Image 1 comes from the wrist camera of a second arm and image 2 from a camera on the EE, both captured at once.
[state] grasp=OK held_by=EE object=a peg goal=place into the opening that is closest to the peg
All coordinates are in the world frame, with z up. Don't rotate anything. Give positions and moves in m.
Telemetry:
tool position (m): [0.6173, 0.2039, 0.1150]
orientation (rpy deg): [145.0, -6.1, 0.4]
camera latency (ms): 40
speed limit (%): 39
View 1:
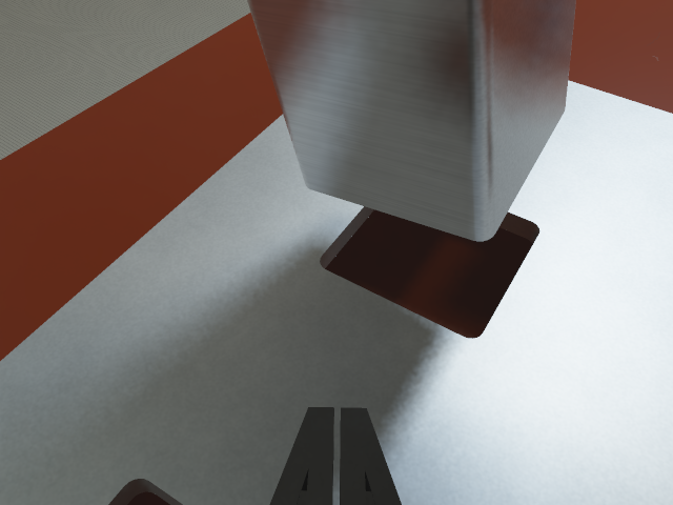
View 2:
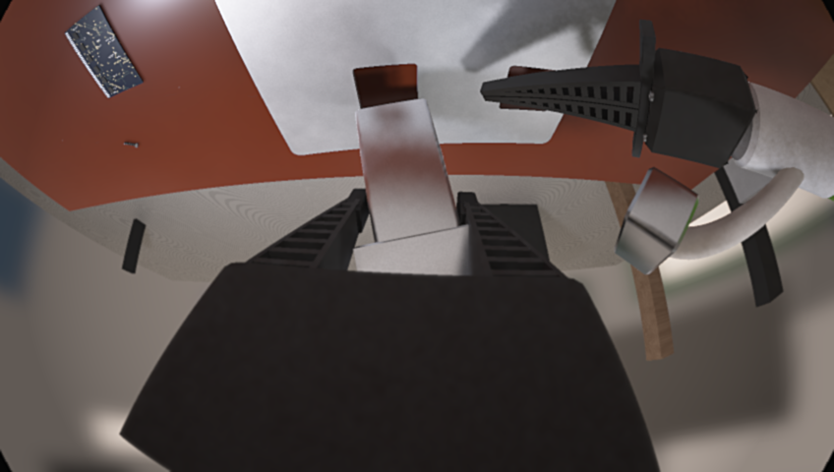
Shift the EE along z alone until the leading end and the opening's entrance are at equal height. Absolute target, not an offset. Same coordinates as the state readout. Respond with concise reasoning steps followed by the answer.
Now at [0.6173, 0.2039, 0.1150]
Move by [0.0000, 0.0000, -0.0312]
x: 0.6173 + 0.0000 = 0.6173
y: 0.2039 + 0.0000 = 0.2039
z: 0.1150 - 0.0312 = 0.0838
Answer: [0.6173, 0.2039, 0.0838]
